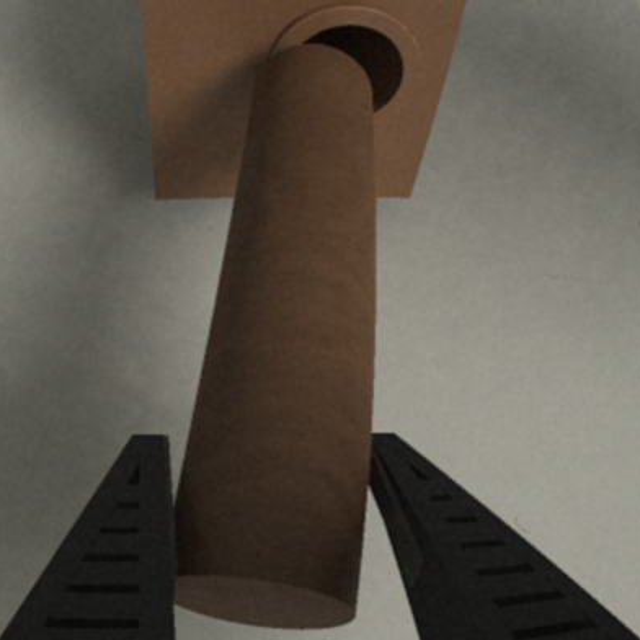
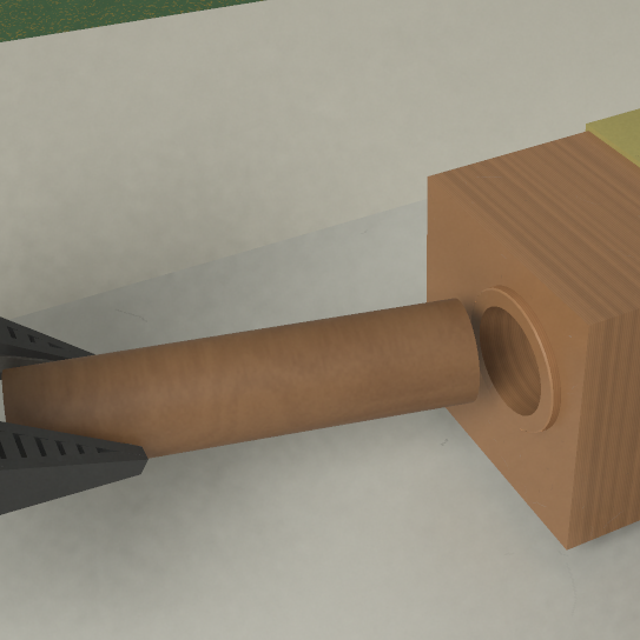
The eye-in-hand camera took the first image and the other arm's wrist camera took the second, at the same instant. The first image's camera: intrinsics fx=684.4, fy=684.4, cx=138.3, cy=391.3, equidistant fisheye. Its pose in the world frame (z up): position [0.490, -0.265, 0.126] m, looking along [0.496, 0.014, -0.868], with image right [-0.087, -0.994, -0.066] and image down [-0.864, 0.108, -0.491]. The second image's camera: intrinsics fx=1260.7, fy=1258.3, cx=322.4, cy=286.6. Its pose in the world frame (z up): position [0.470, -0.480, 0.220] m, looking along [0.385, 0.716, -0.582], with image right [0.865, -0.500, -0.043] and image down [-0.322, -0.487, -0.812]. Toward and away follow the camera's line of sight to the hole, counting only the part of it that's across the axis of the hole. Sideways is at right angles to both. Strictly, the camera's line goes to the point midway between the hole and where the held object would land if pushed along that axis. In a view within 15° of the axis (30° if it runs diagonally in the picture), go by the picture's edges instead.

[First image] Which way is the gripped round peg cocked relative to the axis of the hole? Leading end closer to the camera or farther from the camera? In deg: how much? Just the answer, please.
Farther, 6°
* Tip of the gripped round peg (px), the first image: [313, 94]
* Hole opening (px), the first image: [345, 75]
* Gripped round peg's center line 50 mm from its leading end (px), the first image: [298, 284]
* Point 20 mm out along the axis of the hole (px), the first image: [368, 135]
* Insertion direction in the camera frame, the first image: [0.00, -0.87, 0.49]
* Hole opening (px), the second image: [509, 361]
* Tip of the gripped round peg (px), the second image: [462, 350]
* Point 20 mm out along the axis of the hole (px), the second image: [427, 389]
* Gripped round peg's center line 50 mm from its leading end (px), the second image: [238, 387]
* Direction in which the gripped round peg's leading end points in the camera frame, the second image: [0.97, -0.15, 0.17]
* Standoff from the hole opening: 6.8 mm
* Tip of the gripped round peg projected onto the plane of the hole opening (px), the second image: [489, 341]
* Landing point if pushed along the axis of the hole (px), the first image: [307, 74]
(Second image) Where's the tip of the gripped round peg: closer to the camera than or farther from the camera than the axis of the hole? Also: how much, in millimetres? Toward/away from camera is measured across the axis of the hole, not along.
Farther, 6.0 mm
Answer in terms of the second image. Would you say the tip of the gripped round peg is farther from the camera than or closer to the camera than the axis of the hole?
Farther
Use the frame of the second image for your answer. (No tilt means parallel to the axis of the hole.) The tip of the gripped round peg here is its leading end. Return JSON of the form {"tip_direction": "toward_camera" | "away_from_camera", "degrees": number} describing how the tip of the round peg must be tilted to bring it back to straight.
{"tip_direction": "away_from_camera", "degrees": 8}
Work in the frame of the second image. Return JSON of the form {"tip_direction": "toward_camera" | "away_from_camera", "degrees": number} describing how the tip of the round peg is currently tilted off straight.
{"tip_direction": "toward_camera", "degrees": 8}
